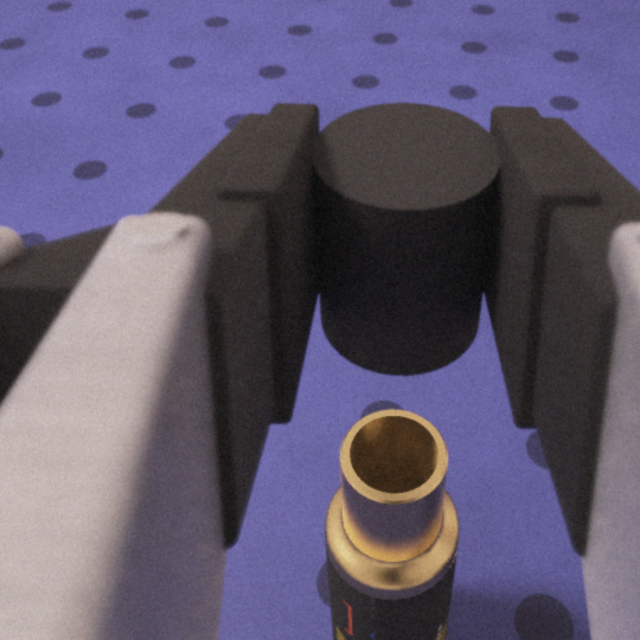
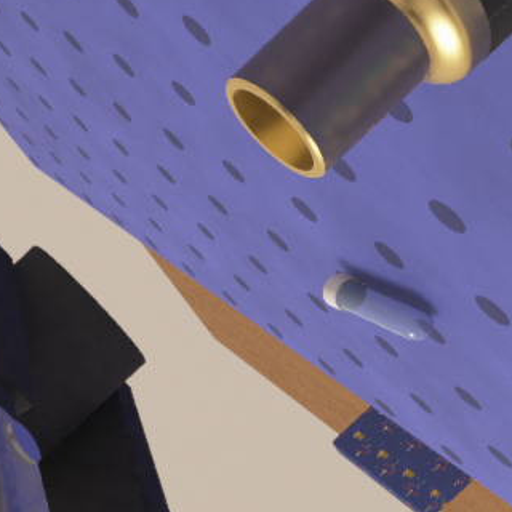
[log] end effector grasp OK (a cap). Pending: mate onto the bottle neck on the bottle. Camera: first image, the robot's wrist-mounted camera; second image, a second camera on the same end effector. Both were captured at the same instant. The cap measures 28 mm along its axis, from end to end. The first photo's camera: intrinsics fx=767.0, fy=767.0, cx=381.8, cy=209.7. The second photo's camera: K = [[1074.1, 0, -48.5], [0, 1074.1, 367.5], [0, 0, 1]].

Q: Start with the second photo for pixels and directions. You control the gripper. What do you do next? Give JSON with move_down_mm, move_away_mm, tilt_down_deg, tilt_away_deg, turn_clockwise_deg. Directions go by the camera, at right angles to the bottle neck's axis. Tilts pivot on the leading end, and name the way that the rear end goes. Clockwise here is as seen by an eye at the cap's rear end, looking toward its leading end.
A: {"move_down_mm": 0.1, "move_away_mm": 0.4, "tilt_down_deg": 0, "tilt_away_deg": 0, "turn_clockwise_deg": 0}
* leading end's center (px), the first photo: [399, 314]
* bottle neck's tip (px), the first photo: [394, 452]
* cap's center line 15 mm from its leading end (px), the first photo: [402, 232]
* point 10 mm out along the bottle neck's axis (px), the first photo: [395, 416]
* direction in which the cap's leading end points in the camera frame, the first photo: [-0.01, 0.78, 0.62]
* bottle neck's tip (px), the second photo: [272, 130]
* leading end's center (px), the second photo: [90, 303]
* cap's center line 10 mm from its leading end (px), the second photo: [37, 353]
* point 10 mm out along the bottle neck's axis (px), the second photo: [218, 182]
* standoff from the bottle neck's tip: 33.8 mm
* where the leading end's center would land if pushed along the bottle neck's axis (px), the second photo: [272, 129]
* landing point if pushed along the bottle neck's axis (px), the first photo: [395, 454]
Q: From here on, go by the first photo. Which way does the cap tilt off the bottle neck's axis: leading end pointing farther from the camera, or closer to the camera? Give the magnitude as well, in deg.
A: 0 deg
